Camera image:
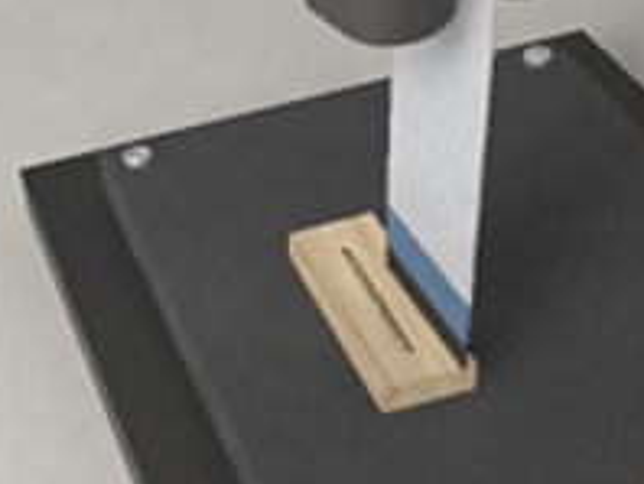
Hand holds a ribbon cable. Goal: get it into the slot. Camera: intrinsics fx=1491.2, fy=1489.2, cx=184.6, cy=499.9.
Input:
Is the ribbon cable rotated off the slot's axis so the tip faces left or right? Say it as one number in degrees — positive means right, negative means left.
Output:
-2
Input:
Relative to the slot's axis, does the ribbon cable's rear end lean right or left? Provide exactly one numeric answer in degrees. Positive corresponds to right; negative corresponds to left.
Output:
2
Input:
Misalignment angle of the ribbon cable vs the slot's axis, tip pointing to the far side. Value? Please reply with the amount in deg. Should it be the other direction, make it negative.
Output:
-1
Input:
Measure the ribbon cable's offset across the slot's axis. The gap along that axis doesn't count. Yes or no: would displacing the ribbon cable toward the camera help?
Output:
No
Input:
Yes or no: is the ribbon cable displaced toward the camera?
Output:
Yes
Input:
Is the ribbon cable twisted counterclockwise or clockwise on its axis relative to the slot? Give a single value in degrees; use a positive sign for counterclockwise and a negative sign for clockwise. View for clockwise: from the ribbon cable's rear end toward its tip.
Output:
2
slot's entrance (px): (377, 295)
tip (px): (423, 315)
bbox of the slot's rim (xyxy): [340, 244, 417, 351]
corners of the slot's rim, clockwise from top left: (340, 246), (348, 244), (417, 348), (408, 351)
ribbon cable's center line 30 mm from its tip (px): (435, 108)
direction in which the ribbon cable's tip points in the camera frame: [0.06, 0.72, 0.69]
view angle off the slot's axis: 52°
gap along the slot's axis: 1.8 mm
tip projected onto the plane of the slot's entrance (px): (423, 325)
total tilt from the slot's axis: 3°
